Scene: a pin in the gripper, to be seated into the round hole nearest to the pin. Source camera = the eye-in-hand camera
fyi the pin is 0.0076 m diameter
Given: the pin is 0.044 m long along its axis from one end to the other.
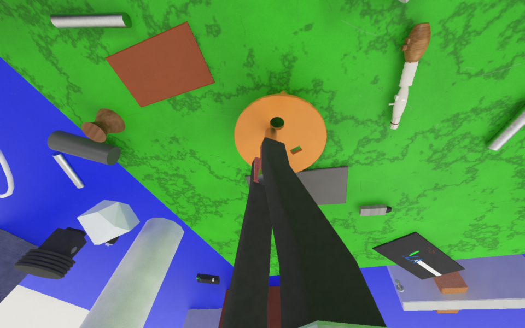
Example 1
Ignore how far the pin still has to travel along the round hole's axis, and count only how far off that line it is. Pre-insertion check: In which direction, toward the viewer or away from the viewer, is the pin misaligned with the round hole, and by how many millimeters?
Away from the viewer, 5.8 mm

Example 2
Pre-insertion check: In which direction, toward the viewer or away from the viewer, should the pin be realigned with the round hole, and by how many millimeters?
Toward the viewer, 5.8 mm

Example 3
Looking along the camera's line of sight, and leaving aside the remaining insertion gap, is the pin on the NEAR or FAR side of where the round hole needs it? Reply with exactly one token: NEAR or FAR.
FAR

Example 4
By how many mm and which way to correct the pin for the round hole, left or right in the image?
3.3 mm right
